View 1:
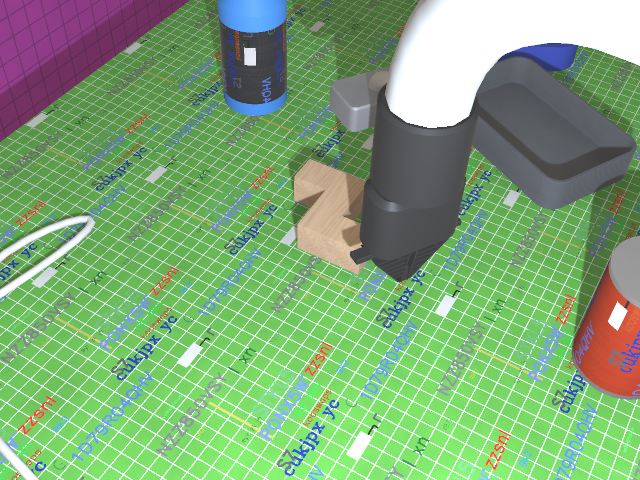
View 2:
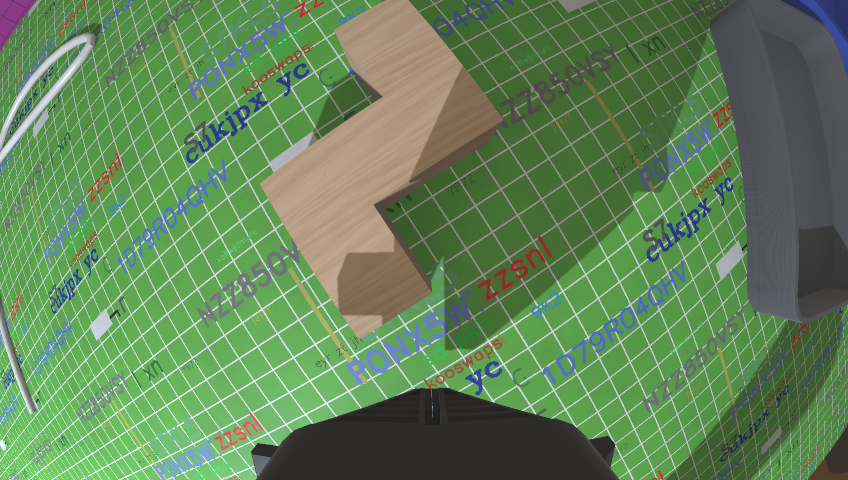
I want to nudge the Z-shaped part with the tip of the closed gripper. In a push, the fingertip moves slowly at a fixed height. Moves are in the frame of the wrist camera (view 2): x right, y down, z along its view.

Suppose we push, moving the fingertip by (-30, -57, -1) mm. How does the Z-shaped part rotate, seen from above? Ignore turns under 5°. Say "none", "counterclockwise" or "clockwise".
clockwise
